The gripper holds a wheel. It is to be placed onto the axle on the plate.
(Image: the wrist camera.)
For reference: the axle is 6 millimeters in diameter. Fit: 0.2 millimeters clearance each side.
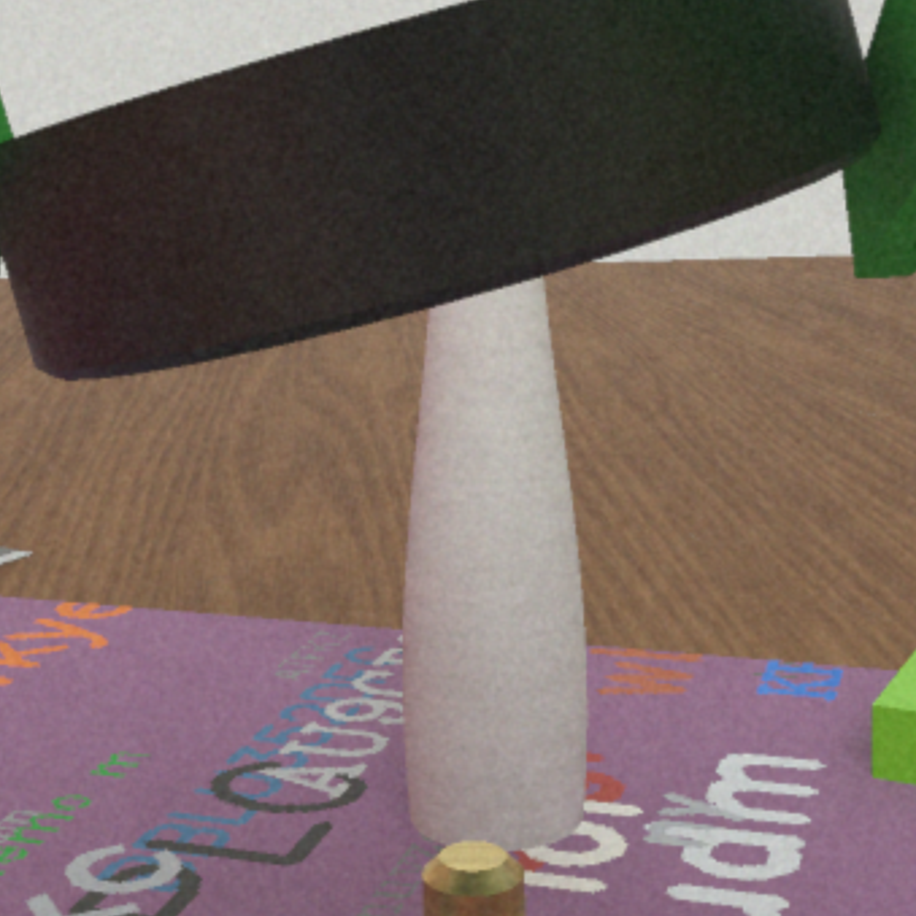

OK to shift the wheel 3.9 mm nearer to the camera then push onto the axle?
No. Tilt the wheel's back end 14 degrees to the right, pivoting on its leading end. Then make that move, and slide it straight on.

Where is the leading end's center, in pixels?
(458, 252)

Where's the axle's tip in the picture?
(472, 855)

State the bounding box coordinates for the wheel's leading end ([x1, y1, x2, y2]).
[42, 137, 883, 384]

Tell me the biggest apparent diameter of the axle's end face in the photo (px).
67

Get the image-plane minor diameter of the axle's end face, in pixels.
30

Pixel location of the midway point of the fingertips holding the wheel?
(426, 209)

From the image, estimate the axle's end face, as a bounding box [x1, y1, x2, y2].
[439, 841, 506, 870]

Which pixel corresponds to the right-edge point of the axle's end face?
(506, 855)

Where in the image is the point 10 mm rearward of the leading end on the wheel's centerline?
(412, 89)

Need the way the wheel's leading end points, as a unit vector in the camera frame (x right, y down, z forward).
[0.27, 0.96, 0.06]

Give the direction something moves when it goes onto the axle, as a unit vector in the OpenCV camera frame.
[0.02, 1.00, 0.08]

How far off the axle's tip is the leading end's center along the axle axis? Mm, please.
35.1 mm

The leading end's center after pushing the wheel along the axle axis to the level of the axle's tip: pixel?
(469, 827)

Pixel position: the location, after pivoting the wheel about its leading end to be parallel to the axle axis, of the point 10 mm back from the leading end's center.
(455, 83)

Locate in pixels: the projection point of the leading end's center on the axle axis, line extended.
(461, 259)
